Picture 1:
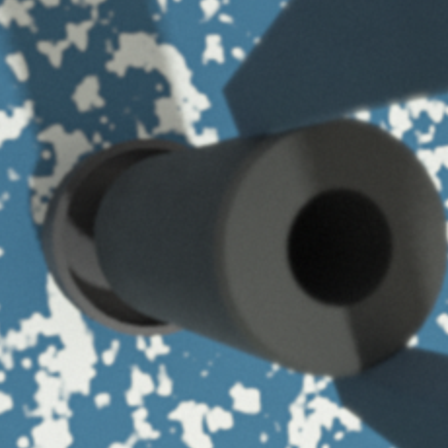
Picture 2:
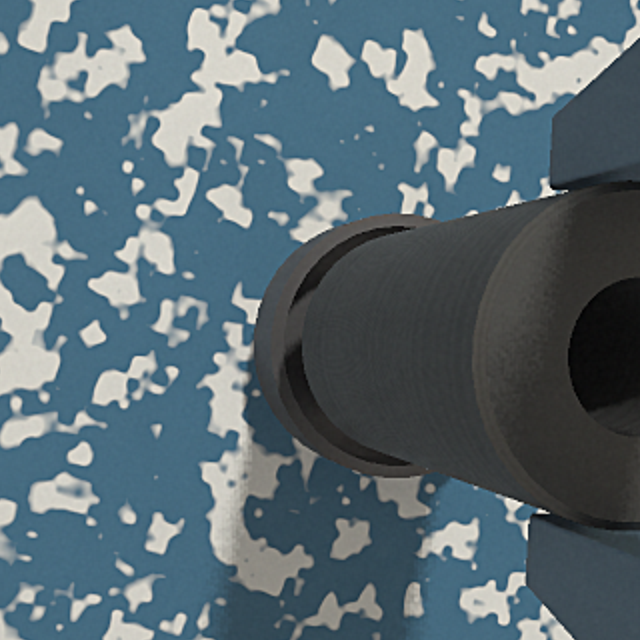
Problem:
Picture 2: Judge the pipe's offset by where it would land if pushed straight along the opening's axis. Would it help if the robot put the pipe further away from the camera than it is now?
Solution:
Yes
